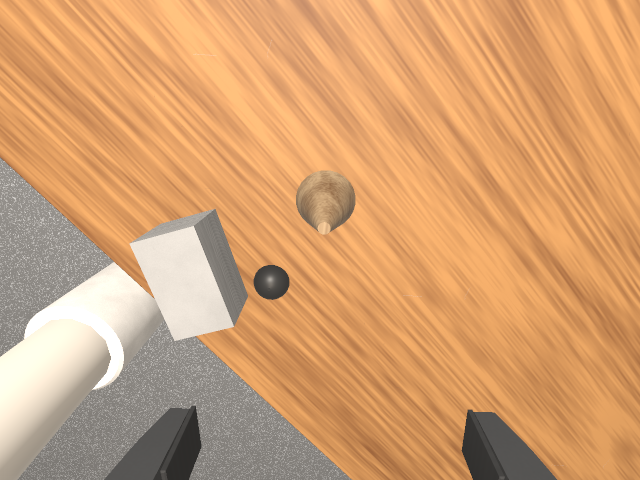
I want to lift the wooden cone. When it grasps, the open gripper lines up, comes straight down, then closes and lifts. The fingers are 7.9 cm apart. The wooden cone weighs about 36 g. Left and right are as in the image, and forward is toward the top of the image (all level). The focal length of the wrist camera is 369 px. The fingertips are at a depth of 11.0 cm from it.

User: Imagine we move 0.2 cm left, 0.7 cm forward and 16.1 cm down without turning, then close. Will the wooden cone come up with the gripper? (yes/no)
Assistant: no
